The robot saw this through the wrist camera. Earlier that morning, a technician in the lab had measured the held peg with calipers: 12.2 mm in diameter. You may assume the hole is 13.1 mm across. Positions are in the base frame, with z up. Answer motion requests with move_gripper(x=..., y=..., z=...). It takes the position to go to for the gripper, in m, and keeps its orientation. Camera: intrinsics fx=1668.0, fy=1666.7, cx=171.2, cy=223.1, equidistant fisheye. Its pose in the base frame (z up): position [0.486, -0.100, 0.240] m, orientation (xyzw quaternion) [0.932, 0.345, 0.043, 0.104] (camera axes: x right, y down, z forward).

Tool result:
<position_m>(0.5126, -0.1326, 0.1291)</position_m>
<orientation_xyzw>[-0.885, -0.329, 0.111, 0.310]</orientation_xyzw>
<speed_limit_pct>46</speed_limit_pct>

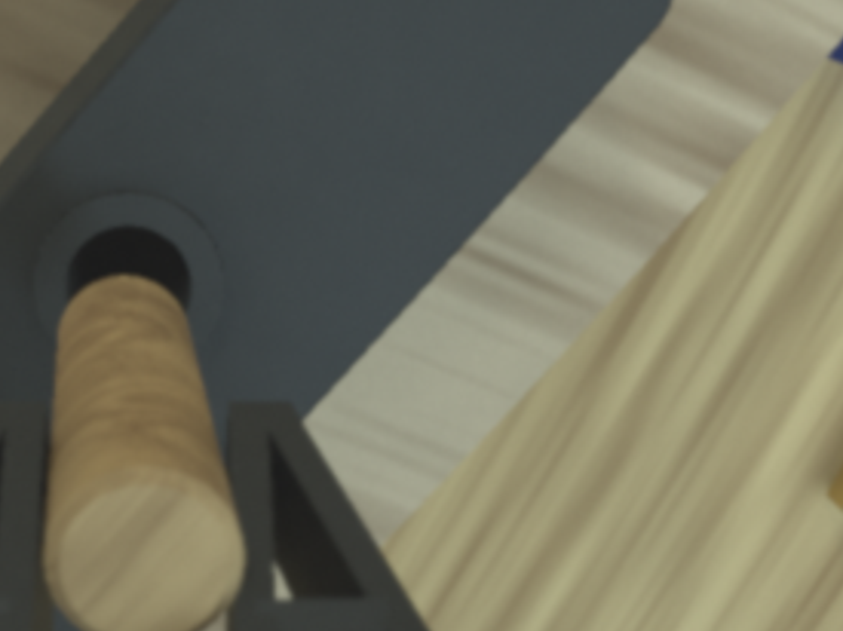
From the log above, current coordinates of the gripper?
(0.5126, -0.1326, 0.1291)
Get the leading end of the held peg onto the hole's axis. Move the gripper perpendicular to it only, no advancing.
move_gripper(x=0.5125, y=-0.1322, z=0.1291)
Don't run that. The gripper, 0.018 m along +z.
move_gripper(x=0.5126, y=-0.1326, z=0.1471)
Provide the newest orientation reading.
[-0.885, -0.329, 0.111, 0.310]
